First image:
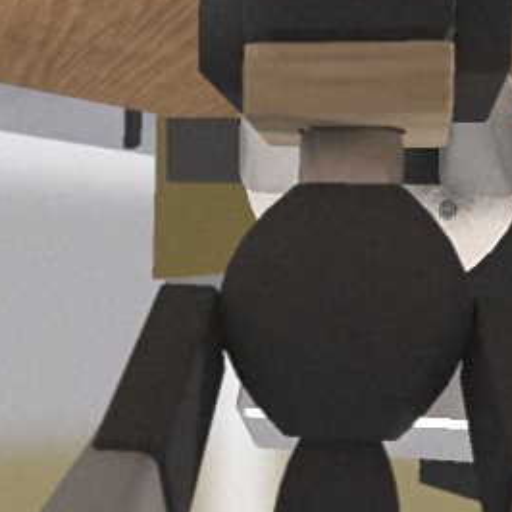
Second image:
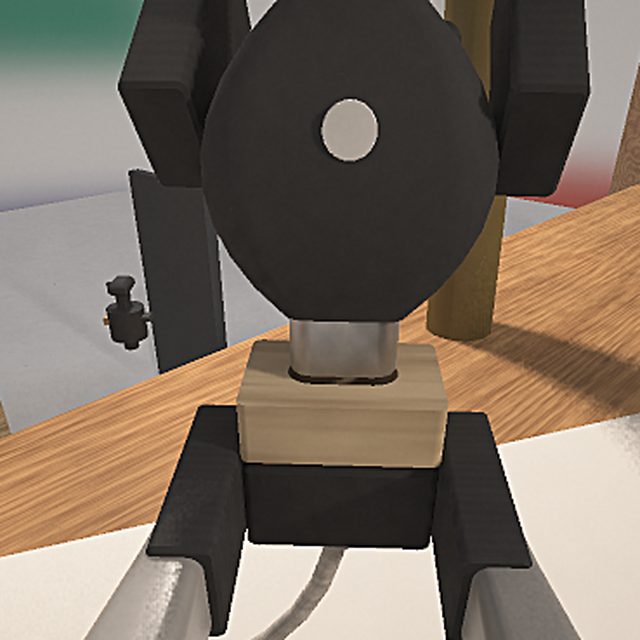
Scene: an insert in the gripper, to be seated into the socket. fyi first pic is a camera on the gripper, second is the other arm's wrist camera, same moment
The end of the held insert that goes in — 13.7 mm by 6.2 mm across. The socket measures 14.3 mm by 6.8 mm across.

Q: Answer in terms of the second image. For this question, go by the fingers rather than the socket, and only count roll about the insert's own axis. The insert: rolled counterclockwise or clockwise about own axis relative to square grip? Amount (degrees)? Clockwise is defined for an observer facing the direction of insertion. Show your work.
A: Across its tip, its midline runs from (293, 367) to (393, 369)
Square in the fingers, that would run from (293, 365) to (393, 371)
So it's rolled about 6° counterclockwise
So: 6° counterclockwise

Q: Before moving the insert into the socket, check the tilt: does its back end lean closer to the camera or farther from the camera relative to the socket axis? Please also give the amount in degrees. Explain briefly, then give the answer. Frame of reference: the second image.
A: If it were straight, the insert would be seen about 62° from end-on
It's seen about 68° from end-on
Its back end leans 68 - 62 = 6° farther from the camera, so its tip points closer to the camera
So: 6° farther

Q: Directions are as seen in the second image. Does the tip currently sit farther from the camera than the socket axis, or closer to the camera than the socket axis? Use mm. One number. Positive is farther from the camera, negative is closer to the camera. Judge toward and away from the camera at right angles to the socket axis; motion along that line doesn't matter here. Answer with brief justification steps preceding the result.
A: The second image: tip at (343, 368), socket at (342, 371)
The first image: tip at (351, 136), socket at (351, 131)
Let g be the gap along the axis, d the offset away from the second image's camera, and s the offset to the right in the second image
s ≈ 0.0 mm
In the second image it looks 0.4 mm out along the axis: 0.88 g + 0.48 d = 0.4
In the first image it looks 0.6 mm out along the axis: 0.97 g - 0.23 d - 0.02 s = 0.6
Solving: g = 0.6 mm, d = -0.2 mm
So: -0.2

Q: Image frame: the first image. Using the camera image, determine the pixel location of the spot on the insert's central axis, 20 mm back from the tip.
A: (346, 286)

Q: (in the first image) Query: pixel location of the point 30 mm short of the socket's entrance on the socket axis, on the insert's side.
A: (346, 359)

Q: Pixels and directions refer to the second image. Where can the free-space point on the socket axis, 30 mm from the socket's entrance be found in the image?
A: (350, 112)

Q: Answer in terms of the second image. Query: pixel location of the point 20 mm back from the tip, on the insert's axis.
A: (347, 203)

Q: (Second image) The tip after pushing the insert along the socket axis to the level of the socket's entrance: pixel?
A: (342, 372)

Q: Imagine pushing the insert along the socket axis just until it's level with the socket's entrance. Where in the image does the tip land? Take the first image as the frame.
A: (351, 132)

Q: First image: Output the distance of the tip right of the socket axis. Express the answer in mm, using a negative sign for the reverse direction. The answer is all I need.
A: 0.0
